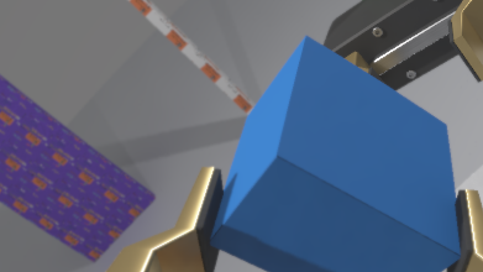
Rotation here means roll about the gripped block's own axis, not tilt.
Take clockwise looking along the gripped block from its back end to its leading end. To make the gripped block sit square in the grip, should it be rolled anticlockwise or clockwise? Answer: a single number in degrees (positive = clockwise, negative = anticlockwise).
-31
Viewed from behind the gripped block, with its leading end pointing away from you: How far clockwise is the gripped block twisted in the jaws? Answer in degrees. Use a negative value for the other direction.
31
